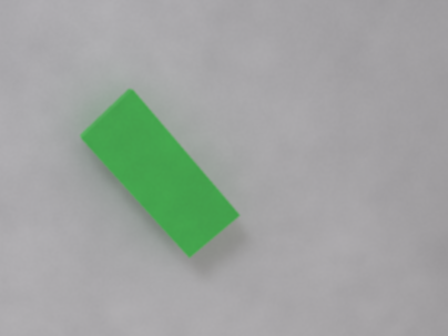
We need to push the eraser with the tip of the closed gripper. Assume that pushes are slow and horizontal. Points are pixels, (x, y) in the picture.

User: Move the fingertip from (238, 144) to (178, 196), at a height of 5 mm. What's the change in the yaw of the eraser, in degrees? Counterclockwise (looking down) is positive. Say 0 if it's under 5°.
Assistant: -39
